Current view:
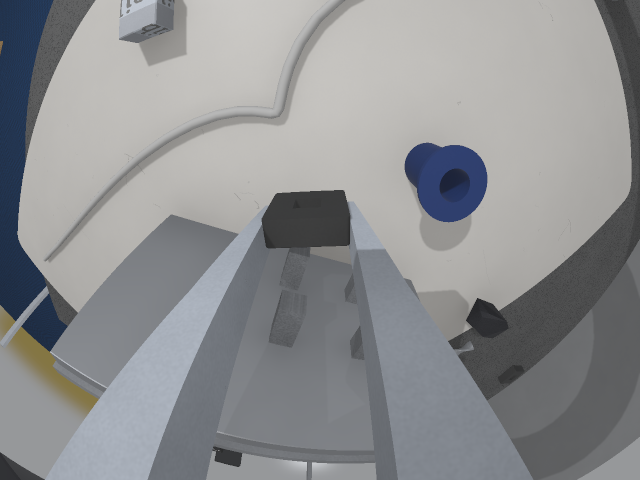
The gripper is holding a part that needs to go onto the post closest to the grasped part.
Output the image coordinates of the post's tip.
(300, 249)
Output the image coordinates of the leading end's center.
(309, 228)
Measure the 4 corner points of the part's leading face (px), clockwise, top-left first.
(278, 216), (344, 213), (350, 246), (265, 249)
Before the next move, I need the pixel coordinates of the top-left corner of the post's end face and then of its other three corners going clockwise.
(291, 241), (310, 246), (309, 257), (289, 251)
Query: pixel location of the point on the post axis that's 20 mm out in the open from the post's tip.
(314, 205)
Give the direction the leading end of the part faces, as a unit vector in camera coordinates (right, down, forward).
[0.05, 0.88, 0.47]
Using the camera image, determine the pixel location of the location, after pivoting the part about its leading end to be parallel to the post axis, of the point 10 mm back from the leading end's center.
(317, 205)
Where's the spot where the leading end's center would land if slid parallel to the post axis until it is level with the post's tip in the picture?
(301, 252)
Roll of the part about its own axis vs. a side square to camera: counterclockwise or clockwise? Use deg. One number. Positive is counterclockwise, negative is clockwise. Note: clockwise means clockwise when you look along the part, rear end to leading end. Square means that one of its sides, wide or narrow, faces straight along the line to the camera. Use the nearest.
-5
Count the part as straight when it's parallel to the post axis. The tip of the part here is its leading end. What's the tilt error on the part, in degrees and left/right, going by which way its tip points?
21° right
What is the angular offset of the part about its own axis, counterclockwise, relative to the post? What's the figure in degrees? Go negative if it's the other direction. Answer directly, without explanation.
-1
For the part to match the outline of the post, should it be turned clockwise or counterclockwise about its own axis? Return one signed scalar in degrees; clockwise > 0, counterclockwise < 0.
-1
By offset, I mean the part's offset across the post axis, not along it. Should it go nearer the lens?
No
